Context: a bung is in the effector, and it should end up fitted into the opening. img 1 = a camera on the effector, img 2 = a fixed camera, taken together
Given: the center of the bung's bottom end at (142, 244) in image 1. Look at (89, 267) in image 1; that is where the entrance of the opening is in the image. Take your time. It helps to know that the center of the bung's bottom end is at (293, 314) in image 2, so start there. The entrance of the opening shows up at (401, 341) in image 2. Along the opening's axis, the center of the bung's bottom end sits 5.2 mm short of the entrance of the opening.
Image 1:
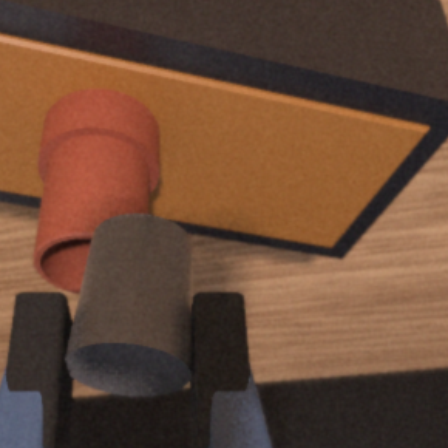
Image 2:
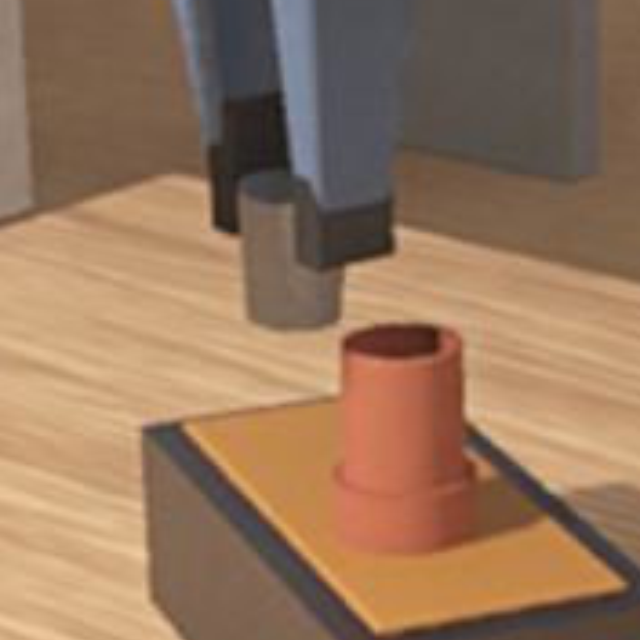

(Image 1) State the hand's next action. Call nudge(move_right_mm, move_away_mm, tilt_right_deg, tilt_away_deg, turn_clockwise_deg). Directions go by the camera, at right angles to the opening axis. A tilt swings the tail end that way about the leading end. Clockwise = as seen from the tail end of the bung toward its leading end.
nudge(-9.1, 16.2, 3, -1, 0)

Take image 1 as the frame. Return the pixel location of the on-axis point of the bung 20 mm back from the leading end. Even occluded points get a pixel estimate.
(129, 351)

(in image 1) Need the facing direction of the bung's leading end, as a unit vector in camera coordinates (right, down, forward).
[0.08, -0.85, 0.51]

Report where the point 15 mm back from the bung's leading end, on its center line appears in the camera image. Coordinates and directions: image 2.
(293, 233)

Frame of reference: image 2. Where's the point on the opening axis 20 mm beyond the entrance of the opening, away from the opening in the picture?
(398, 231)

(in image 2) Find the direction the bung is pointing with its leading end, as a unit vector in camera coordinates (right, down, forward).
[-0.05, 0.92, 0.40]

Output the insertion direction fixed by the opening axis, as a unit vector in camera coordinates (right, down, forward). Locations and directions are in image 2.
[-0.01, 0.93, 0.36]

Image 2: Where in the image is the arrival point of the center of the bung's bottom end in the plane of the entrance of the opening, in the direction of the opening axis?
(294, 343)

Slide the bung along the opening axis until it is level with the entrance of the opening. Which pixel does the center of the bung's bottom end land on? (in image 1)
(143, 220)
